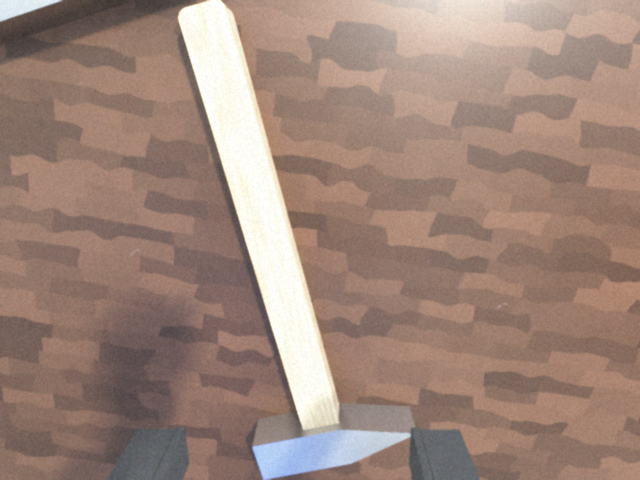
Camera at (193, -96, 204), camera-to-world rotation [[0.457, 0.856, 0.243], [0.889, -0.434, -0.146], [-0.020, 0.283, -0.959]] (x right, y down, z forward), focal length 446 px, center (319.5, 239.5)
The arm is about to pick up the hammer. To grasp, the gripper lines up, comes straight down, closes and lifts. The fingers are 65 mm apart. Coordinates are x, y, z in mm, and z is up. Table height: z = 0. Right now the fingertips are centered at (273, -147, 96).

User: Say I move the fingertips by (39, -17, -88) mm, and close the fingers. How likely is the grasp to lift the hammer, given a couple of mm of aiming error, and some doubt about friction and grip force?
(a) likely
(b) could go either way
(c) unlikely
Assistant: a

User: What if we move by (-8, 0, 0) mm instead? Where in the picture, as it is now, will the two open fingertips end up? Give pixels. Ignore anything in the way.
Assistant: (172, 424) and (396, 425)

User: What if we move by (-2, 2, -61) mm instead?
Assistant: (232, 335) and (385, 335)
